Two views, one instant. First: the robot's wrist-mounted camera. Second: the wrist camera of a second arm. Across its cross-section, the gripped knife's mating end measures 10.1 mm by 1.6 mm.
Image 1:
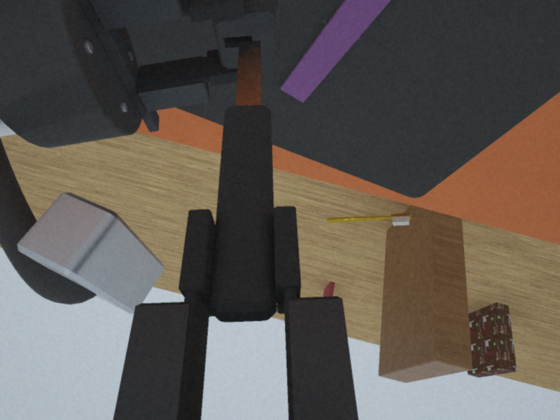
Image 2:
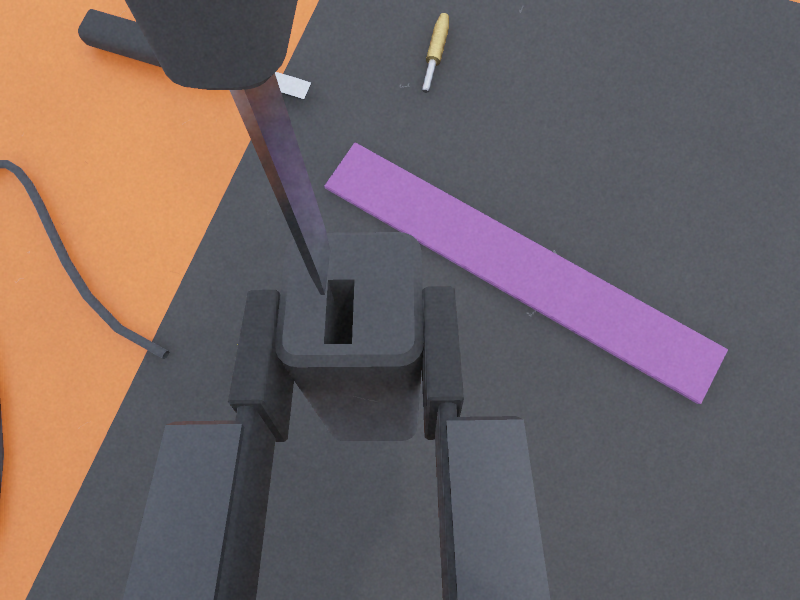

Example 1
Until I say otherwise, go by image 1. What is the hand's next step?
Tilt the gripped knife's rear end 2° farther from the camera, pivoting on its tip. Turn it 3° counterclockwise, as seen from its rear end. Shift the gripped knife 5.6 mm left and 3.6 mm farther from the camera. Then guide it straight in.

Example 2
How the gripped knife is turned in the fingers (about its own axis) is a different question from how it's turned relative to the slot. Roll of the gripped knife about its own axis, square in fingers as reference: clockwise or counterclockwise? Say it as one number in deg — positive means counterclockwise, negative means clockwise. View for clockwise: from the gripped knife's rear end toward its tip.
0

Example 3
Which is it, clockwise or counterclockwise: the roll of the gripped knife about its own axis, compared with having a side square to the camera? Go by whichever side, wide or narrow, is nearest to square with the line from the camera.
Counterclockwise
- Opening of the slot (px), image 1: (238, 42)
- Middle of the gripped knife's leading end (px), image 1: (250, 41)
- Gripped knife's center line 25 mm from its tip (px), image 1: (249, 74)
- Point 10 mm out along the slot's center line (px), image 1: (237, 55)
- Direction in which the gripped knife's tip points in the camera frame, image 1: [-0.03, -0.83, 0.56]
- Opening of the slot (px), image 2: (339, 310)
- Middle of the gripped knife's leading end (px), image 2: (325, 272)
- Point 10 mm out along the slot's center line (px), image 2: (332, 287)
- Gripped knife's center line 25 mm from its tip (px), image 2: (295, 190)
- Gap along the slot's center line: 4.4 mm
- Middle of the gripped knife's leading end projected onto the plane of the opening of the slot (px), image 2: (328, 282)
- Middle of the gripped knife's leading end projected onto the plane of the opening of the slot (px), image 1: (250, 36)

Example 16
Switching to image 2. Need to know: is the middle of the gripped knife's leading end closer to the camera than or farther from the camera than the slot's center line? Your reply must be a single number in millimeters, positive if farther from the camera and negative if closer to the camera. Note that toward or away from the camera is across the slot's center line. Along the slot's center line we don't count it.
6.7

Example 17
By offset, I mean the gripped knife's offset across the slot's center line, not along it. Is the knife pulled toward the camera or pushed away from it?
pushed
